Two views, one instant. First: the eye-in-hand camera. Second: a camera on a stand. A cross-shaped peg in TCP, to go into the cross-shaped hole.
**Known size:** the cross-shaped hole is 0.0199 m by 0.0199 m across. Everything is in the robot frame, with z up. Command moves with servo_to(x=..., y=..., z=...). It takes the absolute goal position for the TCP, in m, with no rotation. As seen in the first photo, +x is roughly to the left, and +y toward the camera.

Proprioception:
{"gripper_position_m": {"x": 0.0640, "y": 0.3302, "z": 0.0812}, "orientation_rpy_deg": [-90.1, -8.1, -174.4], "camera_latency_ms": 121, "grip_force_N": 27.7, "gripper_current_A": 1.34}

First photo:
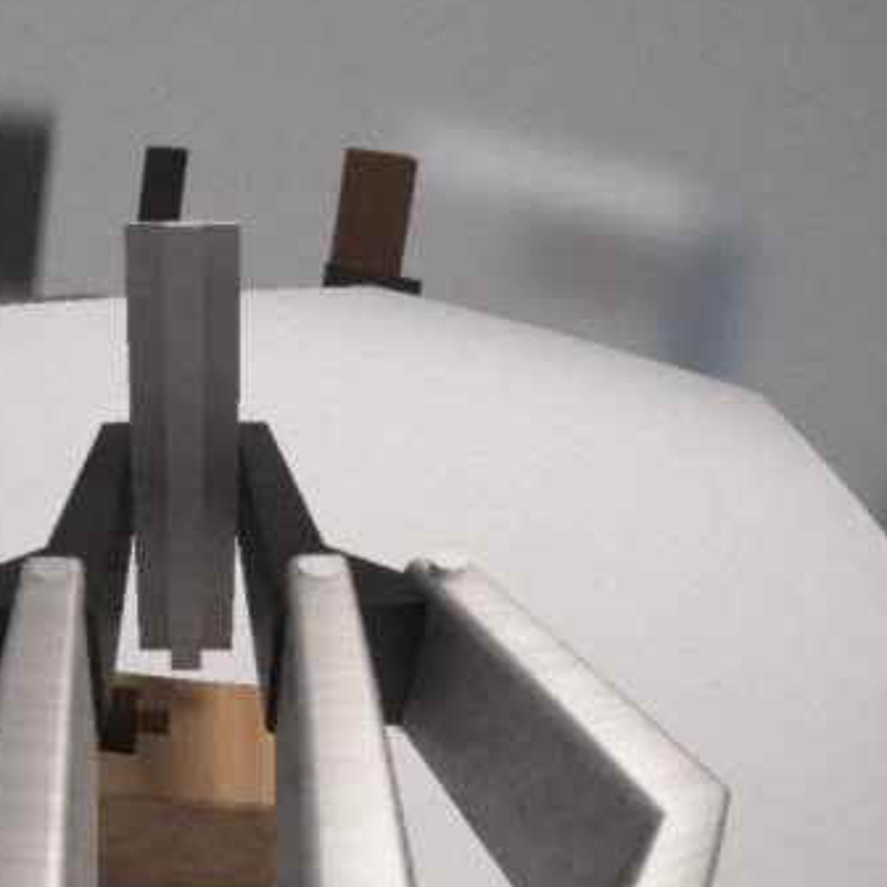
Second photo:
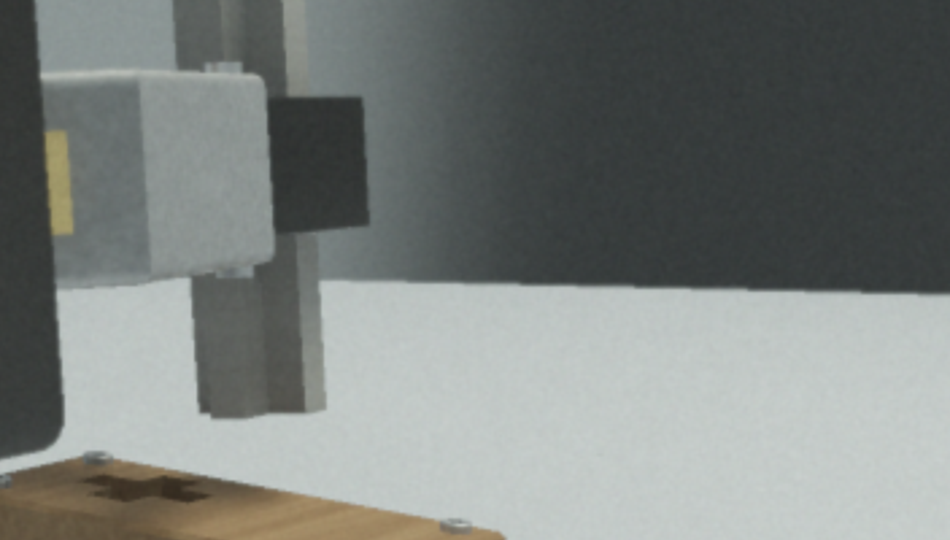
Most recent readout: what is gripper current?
1.34 A
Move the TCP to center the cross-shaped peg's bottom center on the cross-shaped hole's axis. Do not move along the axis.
servo_to(x=0.0740, y=0.3442, z=0.0812)
